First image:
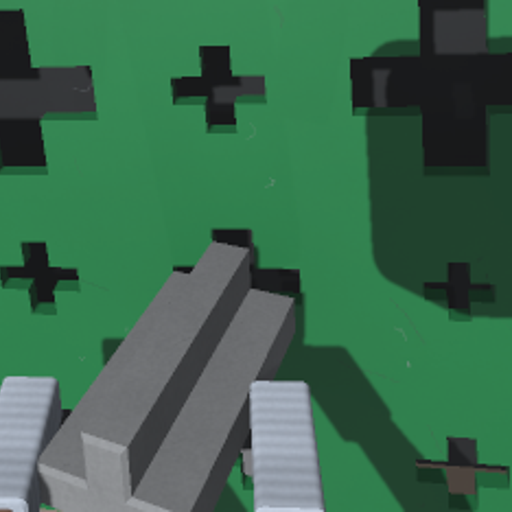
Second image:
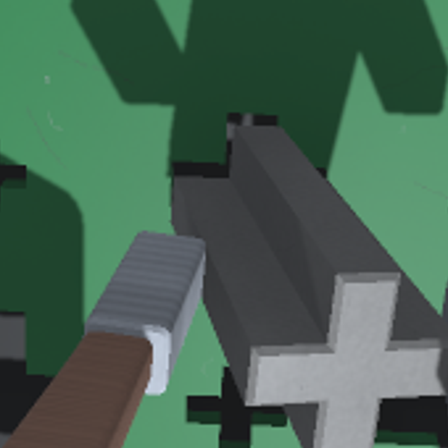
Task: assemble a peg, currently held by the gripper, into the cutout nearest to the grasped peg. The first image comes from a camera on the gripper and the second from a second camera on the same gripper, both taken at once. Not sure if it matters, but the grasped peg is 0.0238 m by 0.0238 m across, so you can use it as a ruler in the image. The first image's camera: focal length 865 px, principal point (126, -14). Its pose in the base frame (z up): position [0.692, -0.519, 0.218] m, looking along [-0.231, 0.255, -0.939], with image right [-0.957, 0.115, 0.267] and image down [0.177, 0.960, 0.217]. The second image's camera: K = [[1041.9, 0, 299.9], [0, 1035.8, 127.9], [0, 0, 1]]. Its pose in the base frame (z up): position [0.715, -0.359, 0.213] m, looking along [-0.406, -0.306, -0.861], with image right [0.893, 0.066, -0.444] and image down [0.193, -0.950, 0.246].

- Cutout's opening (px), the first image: (236, 285)
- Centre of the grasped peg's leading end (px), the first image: (234, 298)
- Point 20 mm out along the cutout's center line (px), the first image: (224, 354)
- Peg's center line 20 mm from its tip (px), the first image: (193, 367)
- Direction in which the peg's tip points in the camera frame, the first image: [0.45, -0.28, 0.85]
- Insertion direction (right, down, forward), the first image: [0.22, -0.28, 0.94]
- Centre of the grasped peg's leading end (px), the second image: (248, 197)
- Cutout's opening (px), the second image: (249, 188)
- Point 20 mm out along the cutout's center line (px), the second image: (247, 240)
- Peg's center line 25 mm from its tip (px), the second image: (292, 269)
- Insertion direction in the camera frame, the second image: [-0.04, -0.31, 0.95]
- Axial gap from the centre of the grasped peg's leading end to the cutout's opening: 4.2 mm
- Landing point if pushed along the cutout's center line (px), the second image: (249, 188)
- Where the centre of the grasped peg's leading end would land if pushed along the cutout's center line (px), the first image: (236, 285)

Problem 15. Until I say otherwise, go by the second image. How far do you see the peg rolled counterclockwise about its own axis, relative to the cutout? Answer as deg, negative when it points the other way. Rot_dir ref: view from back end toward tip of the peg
-3

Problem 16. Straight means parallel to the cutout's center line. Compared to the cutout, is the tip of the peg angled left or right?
Left.

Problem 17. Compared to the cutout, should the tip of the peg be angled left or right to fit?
Right.

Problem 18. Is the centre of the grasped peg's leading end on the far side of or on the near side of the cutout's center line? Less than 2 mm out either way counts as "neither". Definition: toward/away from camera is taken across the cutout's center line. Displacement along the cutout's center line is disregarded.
neither
